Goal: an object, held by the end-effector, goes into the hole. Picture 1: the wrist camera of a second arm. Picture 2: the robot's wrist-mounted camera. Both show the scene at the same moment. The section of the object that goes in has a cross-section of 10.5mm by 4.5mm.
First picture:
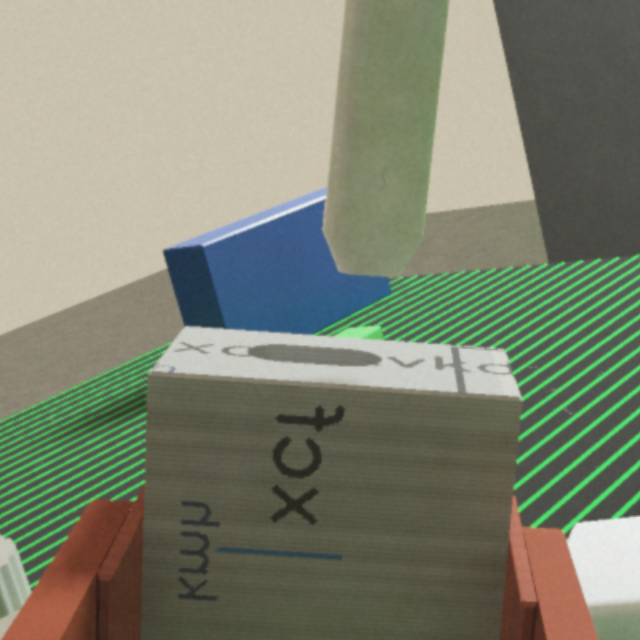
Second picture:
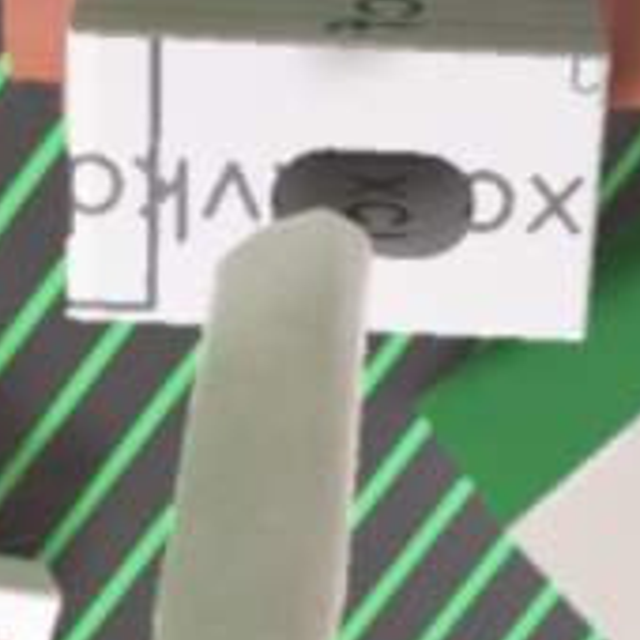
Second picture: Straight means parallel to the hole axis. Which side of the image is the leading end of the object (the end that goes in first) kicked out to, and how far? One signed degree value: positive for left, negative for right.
-2°

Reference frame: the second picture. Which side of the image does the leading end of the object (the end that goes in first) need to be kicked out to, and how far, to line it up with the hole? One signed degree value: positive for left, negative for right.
2°

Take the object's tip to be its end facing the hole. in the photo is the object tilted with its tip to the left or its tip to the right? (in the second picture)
right

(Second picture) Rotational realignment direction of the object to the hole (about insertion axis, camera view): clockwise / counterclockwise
clockwise

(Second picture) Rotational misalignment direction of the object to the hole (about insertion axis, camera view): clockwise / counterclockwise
counterclockwise

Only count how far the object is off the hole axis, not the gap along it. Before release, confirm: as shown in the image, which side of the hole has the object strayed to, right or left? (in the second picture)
Left

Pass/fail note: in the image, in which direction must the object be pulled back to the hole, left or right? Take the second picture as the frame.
Right

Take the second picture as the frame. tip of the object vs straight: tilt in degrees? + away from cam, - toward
-3°

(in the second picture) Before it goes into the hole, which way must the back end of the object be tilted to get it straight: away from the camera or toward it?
The back end must be tilted 3° toward the camera.

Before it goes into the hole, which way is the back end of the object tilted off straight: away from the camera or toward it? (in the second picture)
The back end is tilted 3° away from the camera.

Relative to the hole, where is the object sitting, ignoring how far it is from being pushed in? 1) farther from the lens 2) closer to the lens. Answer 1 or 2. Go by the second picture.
2

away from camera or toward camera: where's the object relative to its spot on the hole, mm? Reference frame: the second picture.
toward camera, 1.7 mm

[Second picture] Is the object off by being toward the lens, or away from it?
Toward the lens, 1.7 mm.
